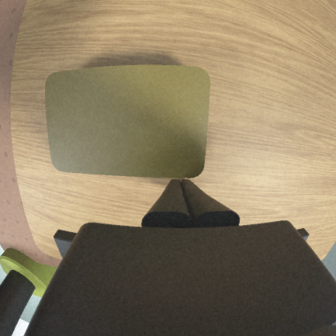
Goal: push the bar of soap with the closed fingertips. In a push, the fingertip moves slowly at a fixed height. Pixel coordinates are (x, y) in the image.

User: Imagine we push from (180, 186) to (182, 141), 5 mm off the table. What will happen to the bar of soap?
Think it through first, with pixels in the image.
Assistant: In the image, it goes mostly up.
The center of mass is at (124, 119).
The push's line passes right of the center of mass.
Pushing up, right of the center of mass, turns it counterclockwise.
Answer: It slides, and turns counterclockwise by about 20° (seen from above).
